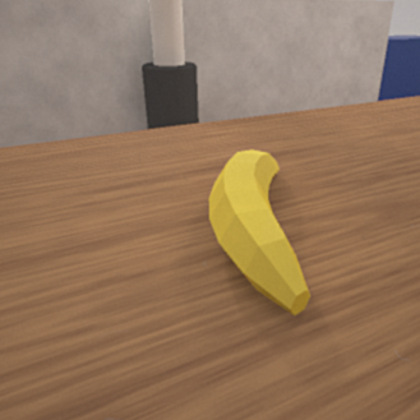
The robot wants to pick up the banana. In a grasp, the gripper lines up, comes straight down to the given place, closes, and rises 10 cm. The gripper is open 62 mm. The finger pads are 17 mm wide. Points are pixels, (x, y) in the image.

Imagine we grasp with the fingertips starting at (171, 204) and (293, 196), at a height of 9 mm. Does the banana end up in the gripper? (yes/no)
yes
